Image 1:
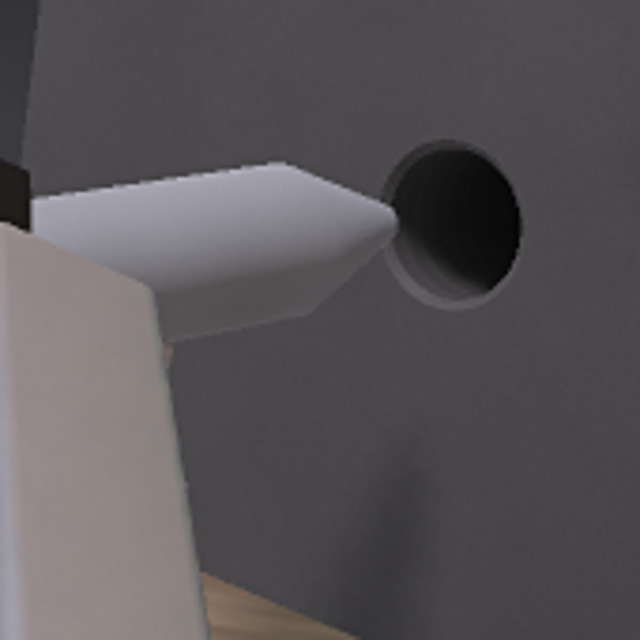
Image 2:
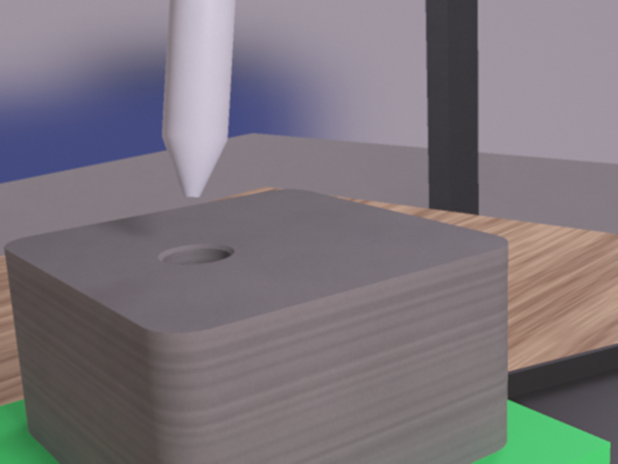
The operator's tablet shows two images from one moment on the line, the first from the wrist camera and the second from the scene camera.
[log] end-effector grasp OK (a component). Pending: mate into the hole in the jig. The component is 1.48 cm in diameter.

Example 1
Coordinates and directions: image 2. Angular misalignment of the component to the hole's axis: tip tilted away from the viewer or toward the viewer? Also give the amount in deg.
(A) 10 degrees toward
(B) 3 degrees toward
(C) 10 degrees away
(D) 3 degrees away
A

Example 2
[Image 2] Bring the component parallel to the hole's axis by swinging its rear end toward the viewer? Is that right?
Yes

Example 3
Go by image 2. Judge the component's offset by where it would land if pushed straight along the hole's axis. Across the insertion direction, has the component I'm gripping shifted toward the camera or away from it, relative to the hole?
It has shifted toward the camera.

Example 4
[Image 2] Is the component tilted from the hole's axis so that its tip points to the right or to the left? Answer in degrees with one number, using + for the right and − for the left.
-8

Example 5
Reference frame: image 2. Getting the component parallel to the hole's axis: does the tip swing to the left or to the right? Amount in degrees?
Right, 8 degrees
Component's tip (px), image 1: (384, 223)
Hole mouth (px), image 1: (449, 225)
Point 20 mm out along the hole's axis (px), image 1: (340, 243)
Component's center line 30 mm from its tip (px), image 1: (147, 264)
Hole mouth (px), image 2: (196, 253)
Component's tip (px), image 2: (191, 196)
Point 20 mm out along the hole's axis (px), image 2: (189, 170)
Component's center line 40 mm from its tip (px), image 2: (201, 20)
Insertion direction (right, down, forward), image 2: [0.05, 0.97, 0.24]
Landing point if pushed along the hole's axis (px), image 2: (196, 256)
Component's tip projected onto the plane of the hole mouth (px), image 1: (460, 211)

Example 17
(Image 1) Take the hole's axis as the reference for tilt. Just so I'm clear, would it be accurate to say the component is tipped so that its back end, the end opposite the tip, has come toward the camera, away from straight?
No

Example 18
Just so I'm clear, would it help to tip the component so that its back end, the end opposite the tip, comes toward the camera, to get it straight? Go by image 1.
Yes
